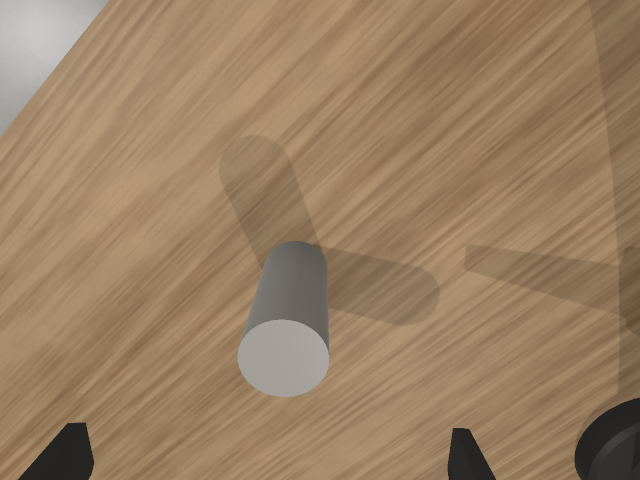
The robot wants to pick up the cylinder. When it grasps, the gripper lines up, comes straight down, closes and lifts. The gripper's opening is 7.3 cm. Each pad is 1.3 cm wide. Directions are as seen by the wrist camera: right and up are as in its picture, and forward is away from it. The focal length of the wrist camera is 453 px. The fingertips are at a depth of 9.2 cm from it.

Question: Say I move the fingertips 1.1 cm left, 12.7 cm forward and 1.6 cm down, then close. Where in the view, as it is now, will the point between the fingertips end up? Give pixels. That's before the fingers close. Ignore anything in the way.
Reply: [276, 358]

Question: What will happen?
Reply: It slips out as the fingers close.

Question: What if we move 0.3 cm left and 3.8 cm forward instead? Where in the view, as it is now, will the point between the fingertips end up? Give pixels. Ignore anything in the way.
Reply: [275, 385]

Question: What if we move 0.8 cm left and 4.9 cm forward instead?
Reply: [263, 373]

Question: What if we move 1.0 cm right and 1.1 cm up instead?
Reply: [319, 393]
